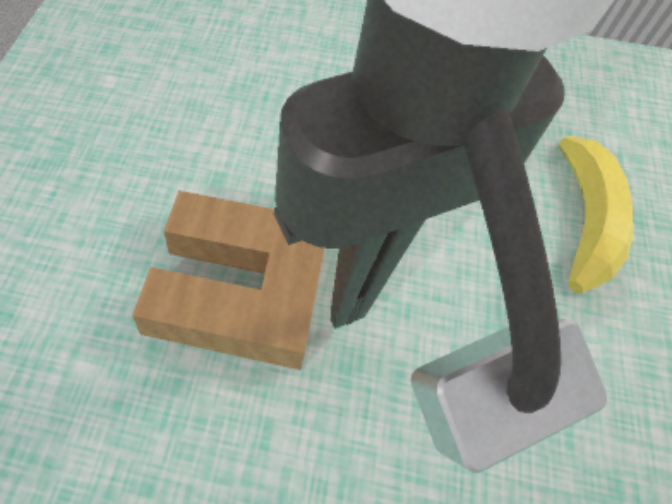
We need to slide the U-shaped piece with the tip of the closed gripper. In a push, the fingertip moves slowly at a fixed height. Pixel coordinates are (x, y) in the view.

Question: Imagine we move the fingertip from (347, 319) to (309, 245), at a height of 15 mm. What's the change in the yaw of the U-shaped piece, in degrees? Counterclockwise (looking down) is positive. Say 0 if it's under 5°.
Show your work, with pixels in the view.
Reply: In the view, it goes mostly up.
The center of mass is at (242, 277).
The push's line passes right of the center of mass.
Pushing up, right of the center of mass, turns it counterclockwise.
Answer: 19
